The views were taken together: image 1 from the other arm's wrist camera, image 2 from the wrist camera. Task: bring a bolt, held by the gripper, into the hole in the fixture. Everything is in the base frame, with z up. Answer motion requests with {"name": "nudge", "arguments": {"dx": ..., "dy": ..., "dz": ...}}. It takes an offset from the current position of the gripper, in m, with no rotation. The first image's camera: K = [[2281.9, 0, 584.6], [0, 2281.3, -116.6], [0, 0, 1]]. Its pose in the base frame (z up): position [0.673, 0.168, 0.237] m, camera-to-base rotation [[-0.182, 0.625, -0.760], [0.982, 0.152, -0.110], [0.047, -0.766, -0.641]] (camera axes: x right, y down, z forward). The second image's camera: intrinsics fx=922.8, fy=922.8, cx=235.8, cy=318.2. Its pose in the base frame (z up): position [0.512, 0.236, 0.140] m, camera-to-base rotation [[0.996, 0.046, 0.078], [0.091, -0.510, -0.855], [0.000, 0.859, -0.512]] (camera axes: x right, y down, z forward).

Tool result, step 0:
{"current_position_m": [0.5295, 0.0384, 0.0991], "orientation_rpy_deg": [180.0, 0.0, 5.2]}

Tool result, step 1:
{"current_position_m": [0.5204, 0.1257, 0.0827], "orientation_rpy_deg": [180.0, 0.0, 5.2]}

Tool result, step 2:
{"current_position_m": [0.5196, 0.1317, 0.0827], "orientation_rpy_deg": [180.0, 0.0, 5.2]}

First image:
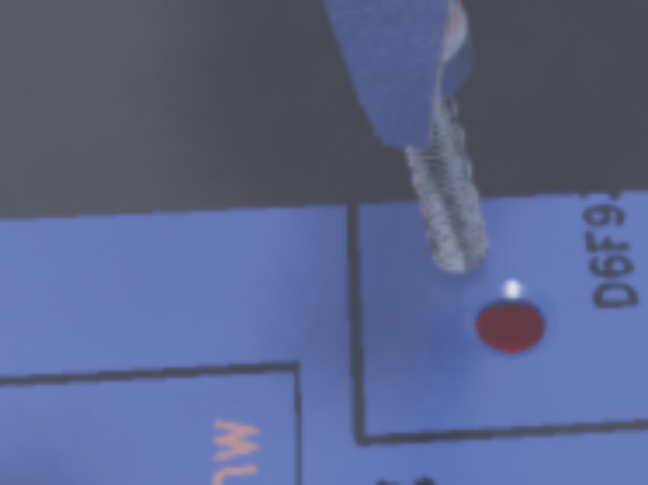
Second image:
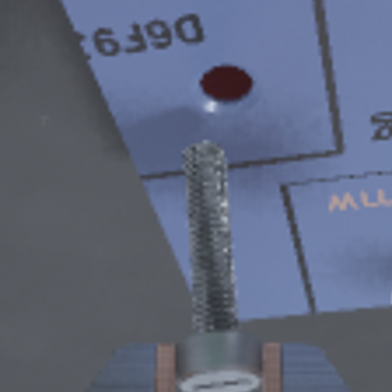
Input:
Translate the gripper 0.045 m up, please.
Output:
{"name": "nudge", "arguments": {"dx": 0.0000, "dy": 0.0000, "dz": 0.0450}}
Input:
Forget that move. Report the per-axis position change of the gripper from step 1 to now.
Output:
[-0.0008, 0.0060, 0.0000]
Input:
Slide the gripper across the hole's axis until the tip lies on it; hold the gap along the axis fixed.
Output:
{"name": "nudge", "arguments": {"dx": 0.0027, "dy": 0.0062, "dz": 0.0000}}
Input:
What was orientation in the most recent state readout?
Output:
[180.0, 0.0, 5.2]
